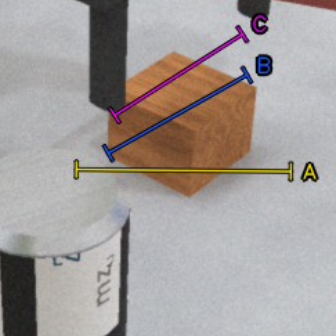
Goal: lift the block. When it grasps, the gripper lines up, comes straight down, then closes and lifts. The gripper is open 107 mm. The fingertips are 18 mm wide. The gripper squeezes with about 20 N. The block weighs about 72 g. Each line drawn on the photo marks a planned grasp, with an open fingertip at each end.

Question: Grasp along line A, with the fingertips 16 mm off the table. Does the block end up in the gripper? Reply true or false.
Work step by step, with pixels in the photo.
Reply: Open fingertips: (76, 169) and (290, 171)
Way in: clear.
The fingers overlap it by 24 mm from their tips.
They meet a corner or a slope.
That's too steep for friction to hold.
Answer: false
